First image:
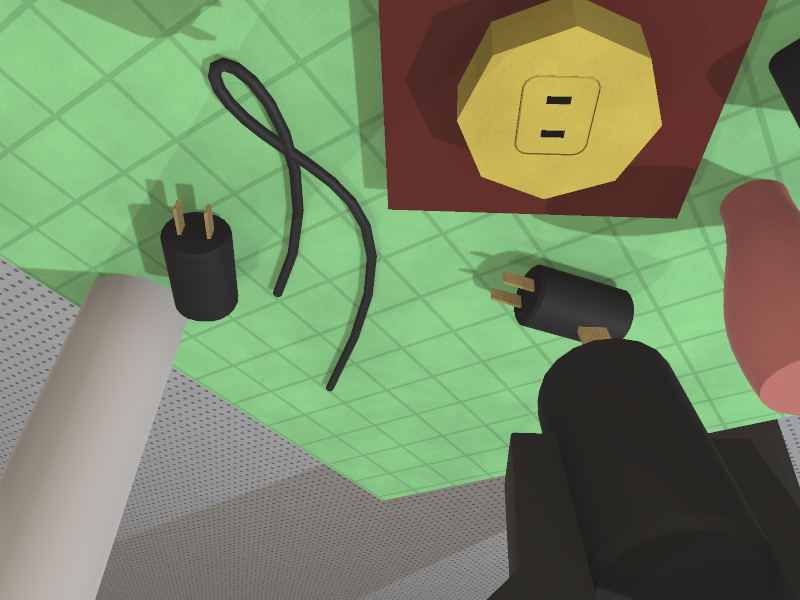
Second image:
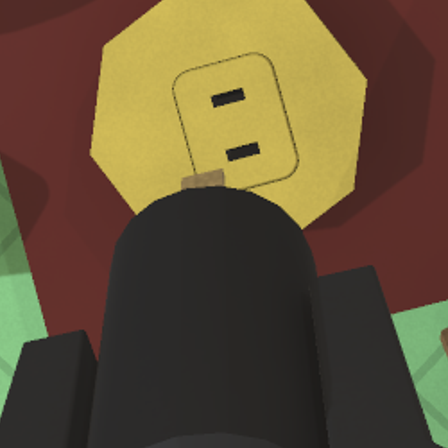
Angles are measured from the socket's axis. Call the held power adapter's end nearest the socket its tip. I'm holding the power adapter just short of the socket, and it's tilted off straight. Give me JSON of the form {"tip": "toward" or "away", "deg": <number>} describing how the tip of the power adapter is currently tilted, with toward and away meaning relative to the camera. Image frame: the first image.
{"tip": "away", "deg": 20}

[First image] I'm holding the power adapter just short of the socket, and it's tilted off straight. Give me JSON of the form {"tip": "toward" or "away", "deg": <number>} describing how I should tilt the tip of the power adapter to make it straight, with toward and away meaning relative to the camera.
{"tip": "toward", "deg": 20}

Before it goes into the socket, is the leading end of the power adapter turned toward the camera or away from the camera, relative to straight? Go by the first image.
away

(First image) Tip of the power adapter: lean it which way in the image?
Right

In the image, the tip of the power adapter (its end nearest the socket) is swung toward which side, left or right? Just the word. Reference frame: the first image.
left

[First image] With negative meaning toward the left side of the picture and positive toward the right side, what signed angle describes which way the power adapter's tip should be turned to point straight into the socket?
+8°
